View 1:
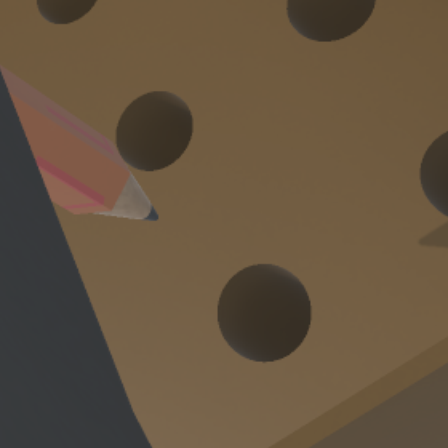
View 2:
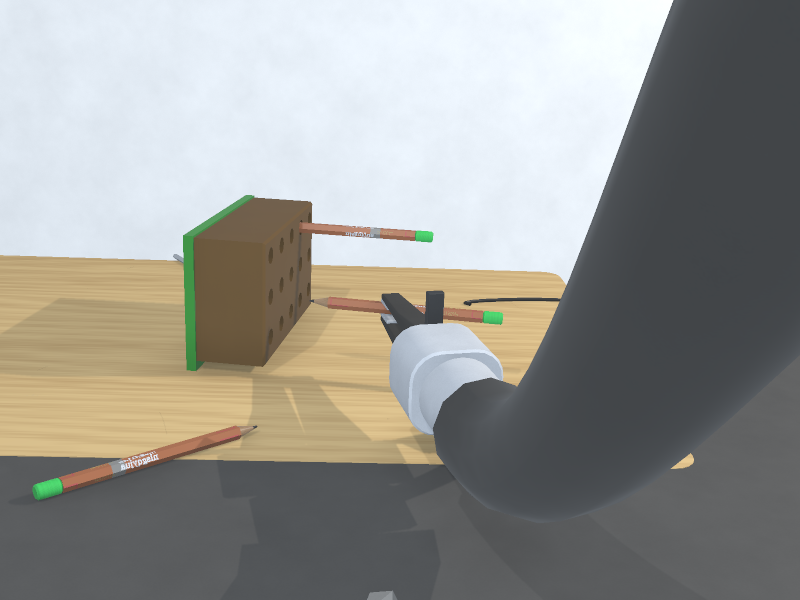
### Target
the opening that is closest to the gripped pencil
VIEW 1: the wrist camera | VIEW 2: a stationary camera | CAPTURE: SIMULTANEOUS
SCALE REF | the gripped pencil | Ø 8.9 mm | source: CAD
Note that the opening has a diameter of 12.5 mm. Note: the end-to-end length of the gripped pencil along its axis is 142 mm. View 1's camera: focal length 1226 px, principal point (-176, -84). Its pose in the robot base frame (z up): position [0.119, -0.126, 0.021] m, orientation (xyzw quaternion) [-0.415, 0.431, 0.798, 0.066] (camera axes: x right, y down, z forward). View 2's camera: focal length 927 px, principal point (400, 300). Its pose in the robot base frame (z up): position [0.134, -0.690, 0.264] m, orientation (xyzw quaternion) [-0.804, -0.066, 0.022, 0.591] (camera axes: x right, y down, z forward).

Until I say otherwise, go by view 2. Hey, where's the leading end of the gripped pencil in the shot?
(309, 300)
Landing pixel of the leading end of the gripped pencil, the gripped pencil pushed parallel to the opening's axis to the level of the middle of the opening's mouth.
(271, 297)
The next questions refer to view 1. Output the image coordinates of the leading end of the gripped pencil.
(155, 217)
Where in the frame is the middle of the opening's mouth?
(263, 311)
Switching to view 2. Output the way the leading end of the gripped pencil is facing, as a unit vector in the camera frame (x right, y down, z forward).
[-0.99, -0.09, 0.13]
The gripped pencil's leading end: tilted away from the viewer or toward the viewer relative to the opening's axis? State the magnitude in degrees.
Away, 1.1°
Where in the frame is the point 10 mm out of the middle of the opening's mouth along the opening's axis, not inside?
(284, 297)
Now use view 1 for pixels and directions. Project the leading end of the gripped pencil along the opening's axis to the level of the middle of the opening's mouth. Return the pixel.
(260, 285)
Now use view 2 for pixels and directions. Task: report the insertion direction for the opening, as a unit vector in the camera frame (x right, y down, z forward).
[-0.99, -0.08, 0.11]
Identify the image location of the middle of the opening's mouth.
(270, 296)
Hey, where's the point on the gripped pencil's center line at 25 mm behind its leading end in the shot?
(342, 303)
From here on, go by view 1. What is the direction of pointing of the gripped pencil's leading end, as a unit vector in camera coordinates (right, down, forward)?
[0.64, 0.45, 0.62]
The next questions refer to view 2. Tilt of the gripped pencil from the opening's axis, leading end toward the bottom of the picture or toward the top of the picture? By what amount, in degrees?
Up, 0.6°
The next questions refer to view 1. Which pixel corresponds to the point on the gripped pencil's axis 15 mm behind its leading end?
(90, 176)
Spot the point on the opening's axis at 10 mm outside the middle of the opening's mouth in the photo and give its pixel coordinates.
(228, 290)
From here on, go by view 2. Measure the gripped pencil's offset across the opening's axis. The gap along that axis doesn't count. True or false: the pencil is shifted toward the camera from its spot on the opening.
False
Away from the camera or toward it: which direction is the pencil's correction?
Toward the camera.
